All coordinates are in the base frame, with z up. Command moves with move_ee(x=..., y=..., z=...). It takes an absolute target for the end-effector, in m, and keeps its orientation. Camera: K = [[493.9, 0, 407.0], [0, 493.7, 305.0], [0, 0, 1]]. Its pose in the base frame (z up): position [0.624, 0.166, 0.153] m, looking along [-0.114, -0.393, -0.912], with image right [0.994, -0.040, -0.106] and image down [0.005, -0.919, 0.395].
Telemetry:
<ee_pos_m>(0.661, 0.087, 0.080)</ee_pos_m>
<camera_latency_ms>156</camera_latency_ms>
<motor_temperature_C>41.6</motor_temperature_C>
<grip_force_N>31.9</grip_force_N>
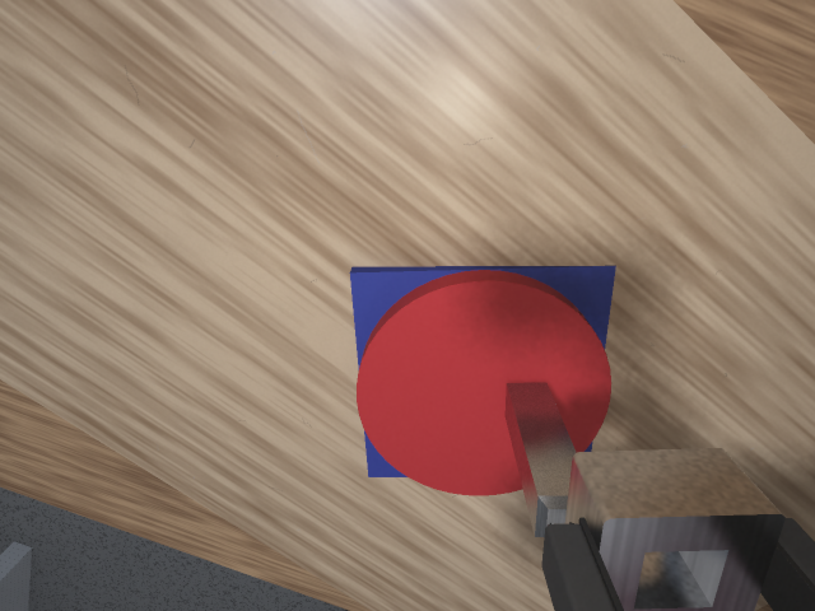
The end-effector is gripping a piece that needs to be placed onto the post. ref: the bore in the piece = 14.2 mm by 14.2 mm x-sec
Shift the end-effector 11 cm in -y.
move_ee(x=0.661, y=-0.023, z=0.080)
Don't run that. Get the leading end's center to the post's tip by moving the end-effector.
move_ee(x=0.649, y=0.075, z=0.074)
